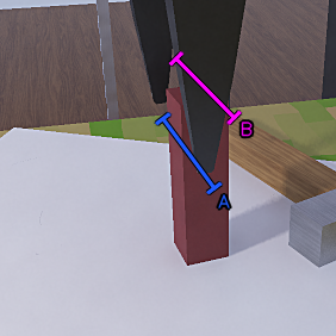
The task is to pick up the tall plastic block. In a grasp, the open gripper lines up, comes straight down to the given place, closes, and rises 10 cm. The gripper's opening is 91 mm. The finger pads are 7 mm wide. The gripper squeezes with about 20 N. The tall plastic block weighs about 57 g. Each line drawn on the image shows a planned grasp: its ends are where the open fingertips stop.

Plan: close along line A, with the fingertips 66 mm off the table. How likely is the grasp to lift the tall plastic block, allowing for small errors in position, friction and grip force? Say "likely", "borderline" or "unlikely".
likely
